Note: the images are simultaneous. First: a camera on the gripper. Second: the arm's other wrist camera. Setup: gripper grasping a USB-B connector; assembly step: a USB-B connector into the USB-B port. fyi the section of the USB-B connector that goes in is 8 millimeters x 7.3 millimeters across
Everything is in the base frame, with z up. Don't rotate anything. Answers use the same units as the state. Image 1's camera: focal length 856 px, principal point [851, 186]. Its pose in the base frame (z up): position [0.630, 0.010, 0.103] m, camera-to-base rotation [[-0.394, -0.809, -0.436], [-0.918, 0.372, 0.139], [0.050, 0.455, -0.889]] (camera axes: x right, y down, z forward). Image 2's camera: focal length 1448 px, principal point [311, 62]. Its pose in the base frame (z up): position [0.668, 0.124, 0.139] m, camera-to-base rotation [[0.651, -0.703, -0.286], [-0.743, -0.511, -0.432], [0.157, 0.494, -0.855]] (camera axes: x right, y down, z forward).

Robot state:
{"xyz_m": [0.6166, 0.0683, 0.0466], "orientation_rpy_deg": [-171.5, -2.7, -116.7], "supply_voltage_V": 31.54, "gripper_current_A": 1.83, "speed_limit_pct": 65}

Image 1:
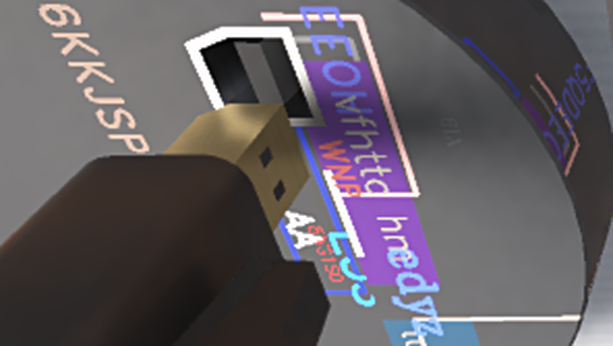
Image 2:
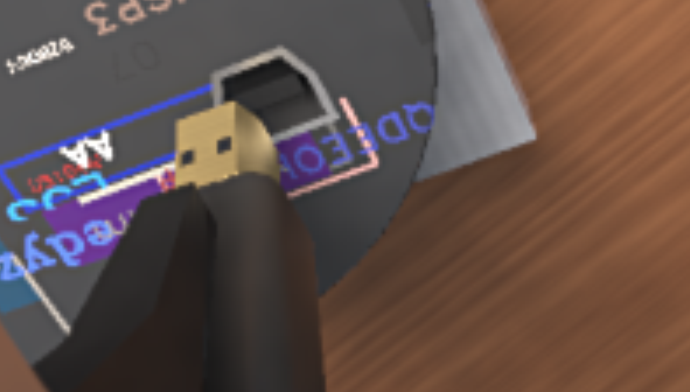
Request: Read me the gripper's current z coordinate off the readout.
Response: 0.0466
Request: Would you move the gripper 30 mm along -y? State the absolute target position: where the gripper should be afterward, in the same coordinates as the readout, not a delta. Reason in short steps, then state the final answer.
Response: Now at [0.6166, 0.0683, 0.0466]
Move by [0.0000, -0.0300, 0.0000]
x: 0.6166 + 0.0000 = 0.6166
y: 0.0683 - 0.0300 = 0.0383
z: 0.0466 + 0.0000 = 0.0466
=> [0.6166, 0.0383, 0.0466]
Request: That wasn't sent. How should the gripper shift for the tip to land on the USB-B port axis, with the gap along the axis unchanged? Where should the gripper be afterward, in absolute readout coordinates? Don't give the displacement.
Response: [0.6207, 0.0664, 0.0473]
